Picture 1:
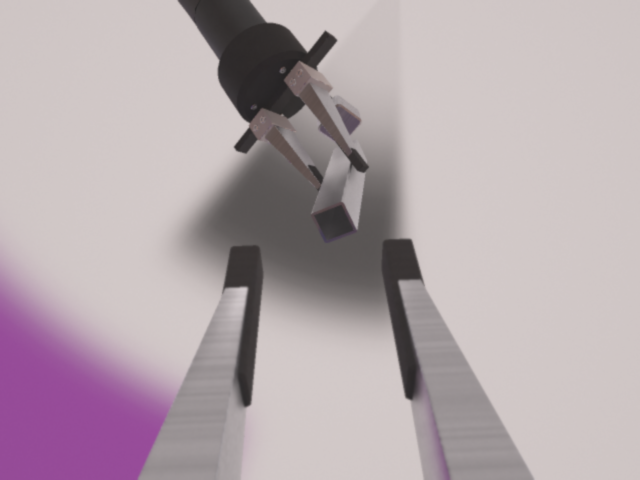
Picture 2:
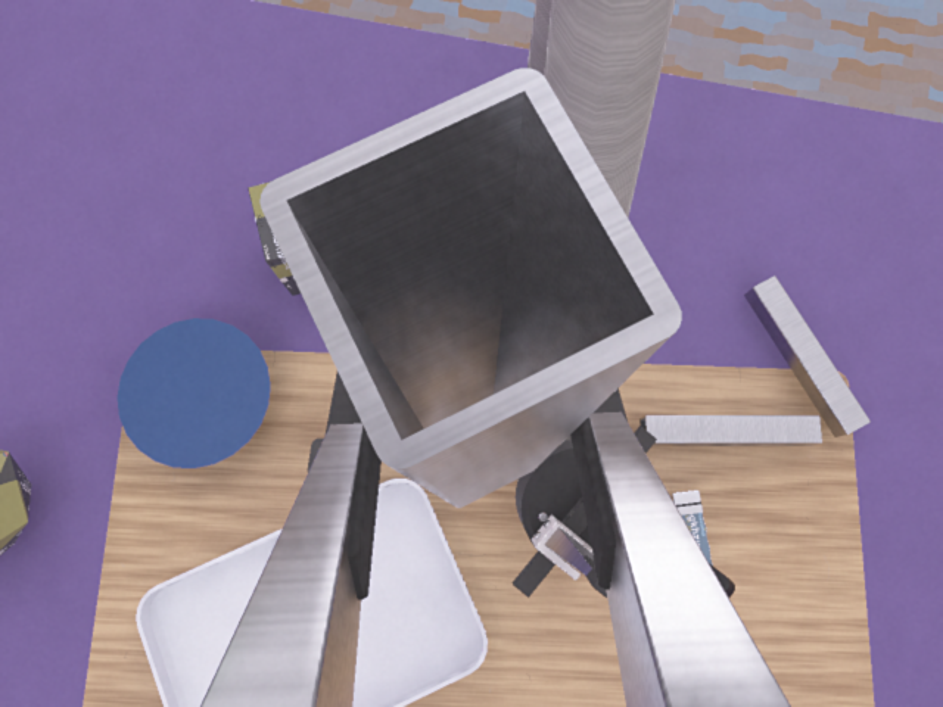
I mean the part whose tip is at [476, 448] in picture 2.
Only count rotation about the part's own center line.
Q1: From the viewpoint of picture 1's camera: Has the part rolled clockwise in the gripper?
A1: yes
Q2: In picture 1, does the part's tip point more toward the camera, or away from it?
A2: toward
